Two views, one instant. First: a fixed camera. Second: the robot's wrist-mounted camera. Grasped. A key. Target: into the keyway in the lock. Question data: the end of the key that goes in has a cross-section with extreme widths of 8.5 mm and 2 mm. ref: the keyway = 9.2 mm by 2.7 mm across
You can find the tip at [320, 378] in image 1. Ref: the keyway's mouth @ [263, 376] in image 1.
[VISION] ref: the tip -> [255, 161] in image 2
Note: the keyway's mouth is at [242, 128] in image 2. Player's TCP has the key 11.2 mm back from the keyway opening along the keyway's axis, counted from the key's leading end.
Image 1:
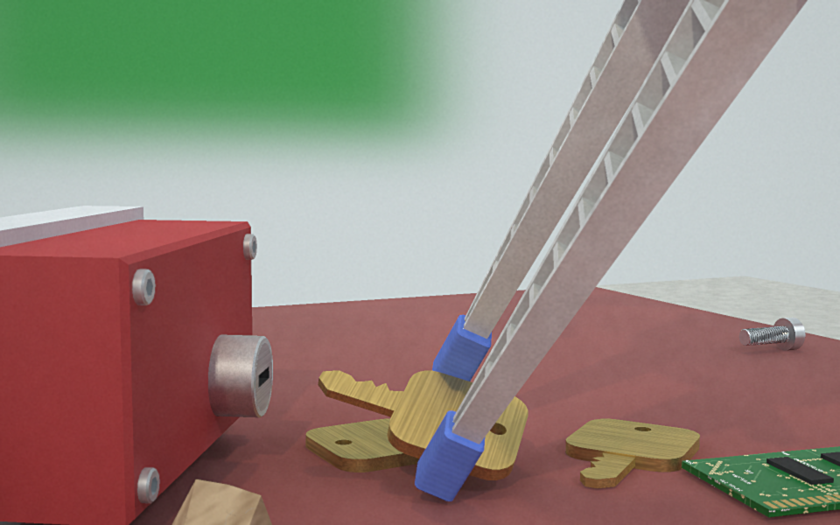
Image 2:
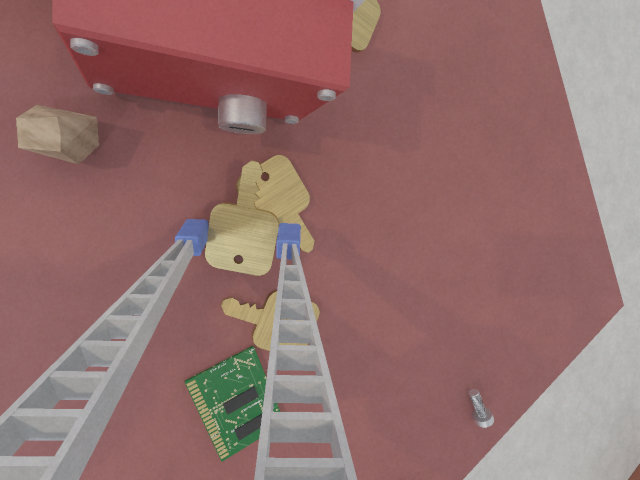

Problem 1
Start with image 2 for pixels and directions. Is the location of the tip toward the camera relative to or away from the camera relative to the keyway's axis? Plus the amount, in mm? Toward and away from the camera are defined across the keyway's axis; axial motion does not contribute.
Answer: away, 2 mm
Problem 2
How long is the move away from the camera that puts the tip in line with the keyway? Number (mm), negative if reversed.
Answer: -2
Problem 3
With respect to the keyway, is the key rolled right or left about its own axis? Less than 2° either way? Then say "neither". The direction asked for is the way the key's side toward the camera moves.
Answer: left
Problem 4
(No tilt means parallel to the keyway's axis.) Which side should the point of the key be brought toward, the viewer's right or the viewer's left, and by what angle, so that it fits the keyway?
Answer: The viewer's left, 7°
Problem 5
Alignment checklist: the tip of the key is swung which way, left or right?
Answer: right
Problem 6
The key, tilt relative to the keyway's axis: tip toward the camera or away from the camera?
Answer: toward
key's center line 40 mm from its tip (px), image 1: [495, 434]
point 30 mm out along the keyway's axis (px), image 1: [402, 381]
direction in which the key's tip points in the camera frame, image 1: [-0.95, -0.28, 0.14]
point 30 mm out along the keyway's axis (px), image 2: [239, 209]
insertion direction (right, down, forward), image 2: [0.04, -1.00, -0.06]
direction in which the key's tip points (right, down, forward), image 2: [0.21, -0.94, -0.26]
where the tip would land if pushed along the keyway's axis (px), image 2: [256, 131]
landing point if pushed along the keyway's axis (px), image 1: [270, 376]
